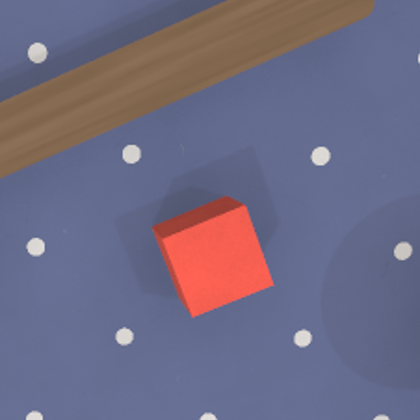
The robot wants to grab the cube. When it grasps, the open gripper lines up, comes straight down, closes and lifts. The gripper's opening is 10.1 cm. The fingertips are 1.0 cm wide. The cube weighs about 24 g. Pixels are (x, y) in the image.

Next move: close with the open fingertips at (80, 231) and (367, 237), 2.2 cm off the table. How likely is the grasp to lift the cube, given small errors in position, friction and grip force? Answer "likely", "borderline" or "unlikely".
likely
